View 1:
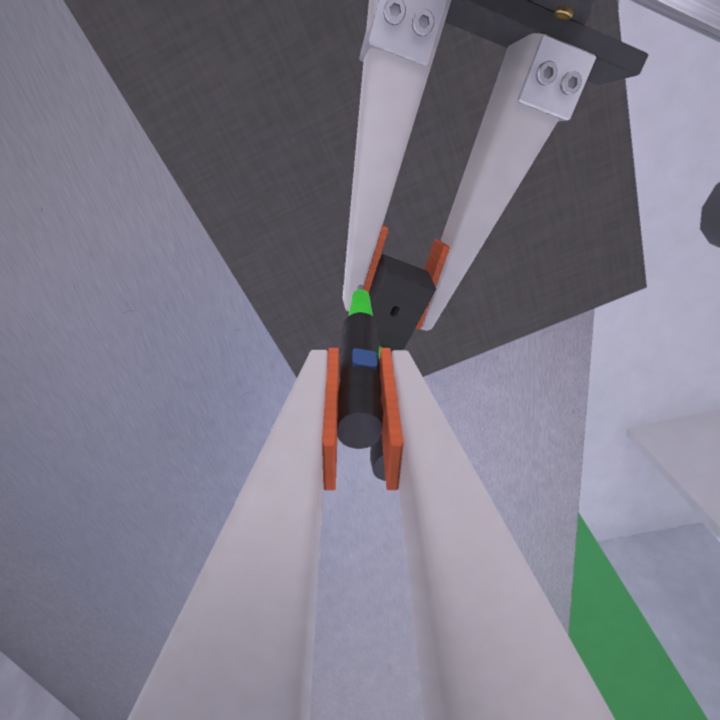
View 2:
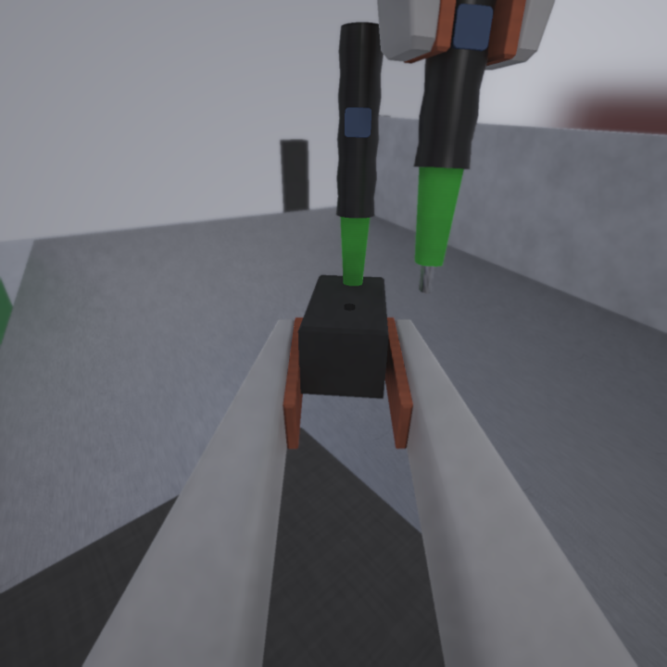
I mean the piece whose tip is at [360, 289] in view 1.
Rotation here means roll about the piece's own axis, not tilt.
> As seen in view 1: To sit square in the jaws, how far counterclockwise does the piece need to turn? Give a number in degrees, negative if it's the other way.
10
